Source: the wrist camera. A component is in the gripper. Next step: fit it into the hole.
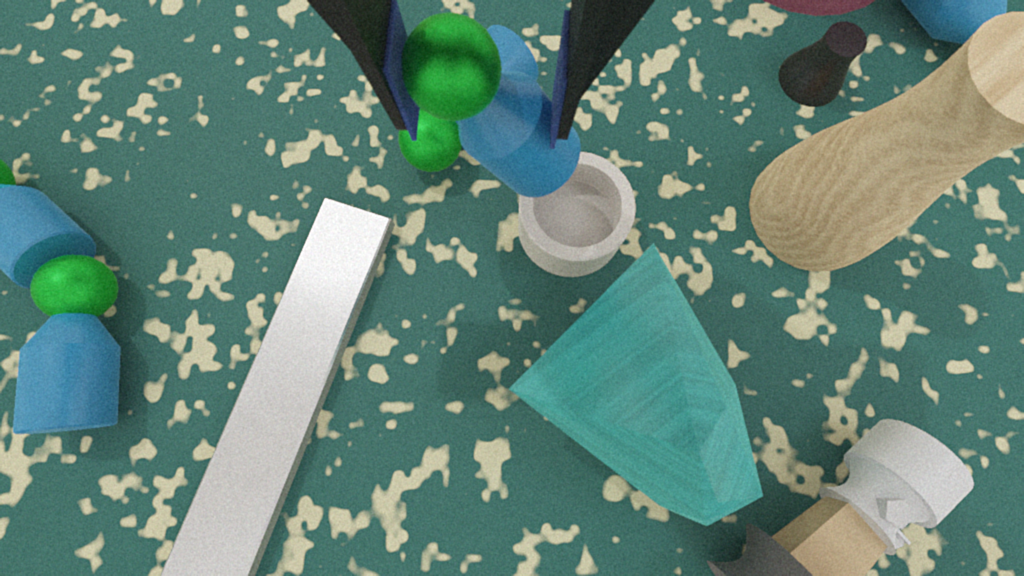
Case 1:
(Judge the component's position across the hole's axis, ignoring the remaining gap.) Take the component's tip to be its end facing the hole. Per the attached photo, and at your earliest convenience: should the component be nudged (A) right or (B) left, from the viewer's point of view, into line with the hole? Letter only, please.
A
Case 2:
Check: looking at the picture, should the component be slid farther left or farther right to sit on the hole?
Farther right
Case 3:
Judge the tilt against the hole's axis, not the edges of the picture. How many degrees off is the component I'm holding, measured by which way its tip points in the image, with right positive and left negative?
29.8°
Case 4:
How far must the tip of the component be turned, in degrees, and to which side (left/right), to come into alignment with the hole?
29.8 degrees, left
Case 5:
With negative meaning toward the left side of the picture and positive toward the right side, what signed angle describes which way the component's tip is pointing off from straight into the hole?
+29.8°
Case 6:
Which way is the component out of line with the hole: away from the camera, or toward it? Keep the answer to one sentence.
It is out of line away from the camera.
